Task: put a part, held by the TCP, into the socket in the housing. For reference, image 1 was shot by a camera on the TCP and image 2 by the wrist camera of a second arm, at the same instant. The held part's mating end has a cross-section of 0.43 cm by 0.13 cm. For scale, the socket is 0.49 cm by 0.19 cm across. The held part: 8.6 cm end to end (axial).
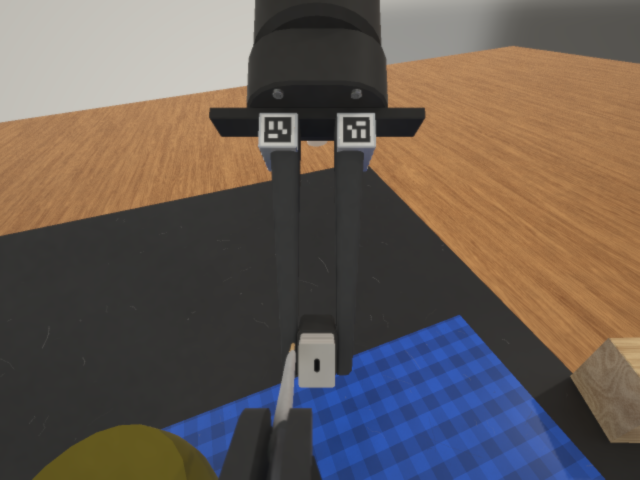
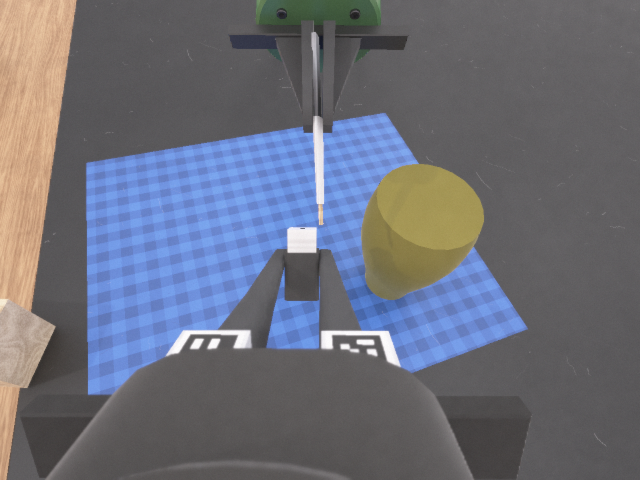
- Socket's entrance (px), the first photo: [316, 365]
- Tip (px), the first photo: [292, 348]
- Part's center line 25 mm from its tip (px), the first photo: [287, 382]
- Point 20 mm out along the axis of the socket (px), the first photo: [316, 393]
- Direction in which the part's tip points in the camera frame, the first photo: [-0.04, -0.03, 1.00]
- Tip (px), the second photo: [321, 224]
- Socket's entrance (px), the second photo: [302, 228]
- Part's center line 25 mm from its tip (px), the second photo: [319, 172]
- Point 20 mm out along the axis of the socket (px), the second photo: [302, 188]
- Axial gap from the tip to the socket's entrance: 2.4 mm
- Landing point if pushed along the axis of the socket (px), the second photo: [321, 229]
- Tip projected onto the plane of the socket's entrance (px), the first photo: [292, 346]
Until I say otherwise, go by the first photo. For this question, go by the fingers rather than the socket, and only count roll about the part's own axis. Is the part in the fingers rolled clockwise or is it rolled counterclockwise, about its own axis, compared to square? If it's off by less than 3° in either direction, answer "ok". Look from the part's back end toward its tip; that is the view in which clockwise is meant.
Clockwise
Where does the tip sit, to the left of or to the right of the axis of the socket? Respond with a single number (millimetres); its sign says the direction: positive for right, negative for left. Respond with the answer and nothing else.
-10.1
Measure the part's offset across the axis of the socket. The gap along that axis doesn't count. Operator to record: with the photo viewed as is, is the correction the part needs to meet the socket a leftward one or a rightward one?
Rightward
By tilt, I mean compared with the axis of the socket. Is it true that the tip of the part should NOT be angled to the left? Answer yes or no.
yes
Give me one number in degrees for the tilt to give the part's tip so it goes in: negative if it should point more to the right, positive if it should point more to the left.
-2°
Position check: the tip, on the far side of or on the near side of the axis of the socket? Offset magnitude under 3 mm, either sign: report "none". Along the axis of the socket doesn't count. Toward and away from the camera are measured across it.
Near side
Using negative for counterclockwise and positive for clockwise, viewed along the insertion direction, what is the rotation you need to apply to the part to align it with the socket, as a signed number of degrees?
-16°
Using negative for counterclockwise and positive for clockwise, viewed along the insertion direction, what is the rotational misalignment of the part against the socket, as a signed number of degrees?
+16°
